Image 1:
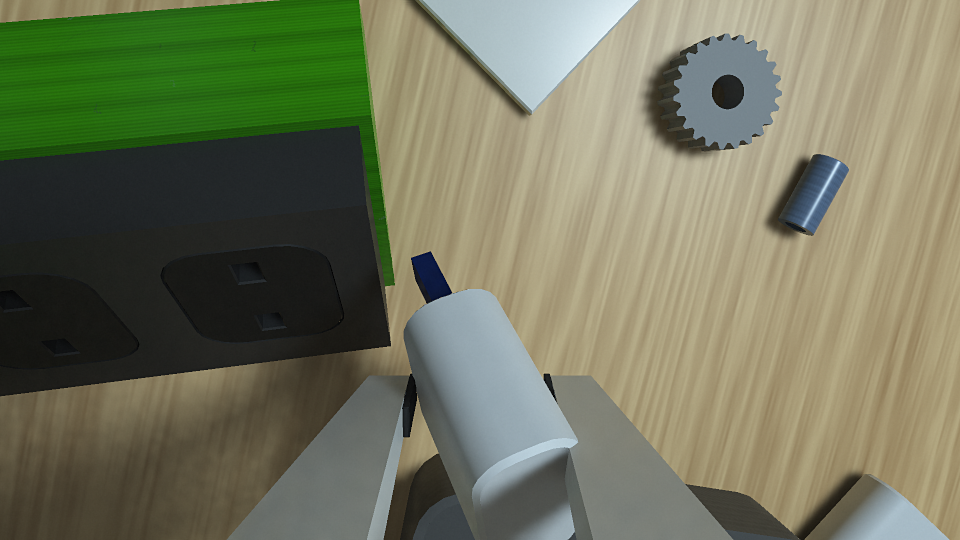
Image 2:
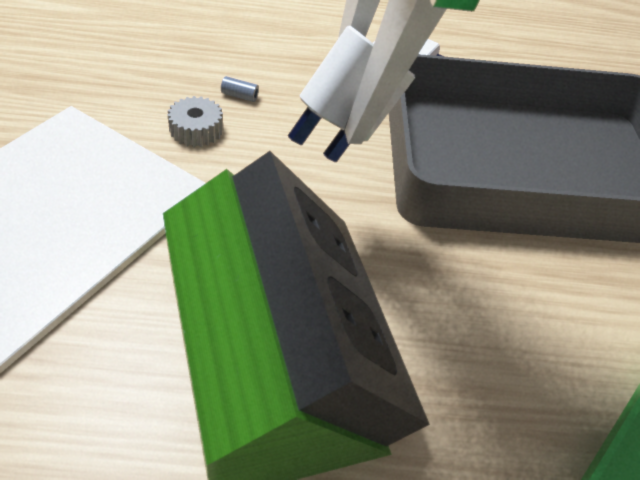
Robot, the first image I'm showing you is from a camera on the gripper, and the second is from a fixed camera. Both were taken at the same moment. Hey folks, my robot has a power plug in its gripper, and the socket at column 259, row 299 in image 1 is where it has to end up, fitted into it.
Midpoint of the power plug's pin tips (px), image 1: [429, 301]
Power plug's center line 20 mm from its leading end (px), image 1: [465, 375]
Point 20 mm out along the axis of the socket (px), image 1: [261, 386]
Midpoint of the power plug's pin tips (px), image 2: [312, 150]
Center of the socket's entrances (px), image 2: [326, 232]
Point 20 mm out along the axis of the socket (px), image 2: [368, 205]
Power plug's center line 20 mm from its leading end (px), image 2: [340, 111]
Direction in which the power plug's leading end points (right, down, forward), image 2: [-0.58, 0.76, 0.29]
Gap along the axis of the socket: 9.8 mm
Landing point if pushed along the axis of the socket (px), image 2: [293, 162]
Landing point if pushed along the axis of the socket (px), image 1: [423, 260]
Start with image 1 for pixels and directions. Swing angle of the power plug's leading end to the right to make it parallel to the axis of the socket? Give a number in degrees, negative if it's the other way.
11.7
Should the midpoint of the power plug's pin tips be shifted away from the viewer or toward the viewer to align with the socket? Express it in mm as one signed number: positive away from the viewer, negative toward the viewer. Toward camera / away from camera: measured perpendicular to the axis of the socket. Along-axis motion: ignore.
11.3
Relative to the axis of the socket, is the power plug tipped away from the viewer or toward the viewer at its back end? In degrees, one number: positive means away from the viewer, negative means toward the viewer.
-16.2
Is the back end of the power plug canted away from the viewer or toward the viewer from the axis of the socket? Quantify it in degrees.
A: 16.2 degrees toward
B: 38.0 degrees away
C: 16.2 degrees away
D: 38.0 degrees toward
A
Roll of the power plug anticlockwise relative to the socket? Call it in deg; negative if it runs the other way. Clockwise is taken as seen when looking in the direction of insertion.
2.5
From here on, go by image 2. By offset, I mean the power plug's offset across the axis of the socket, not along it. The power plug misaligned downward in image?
No
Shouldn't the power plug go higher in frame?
No
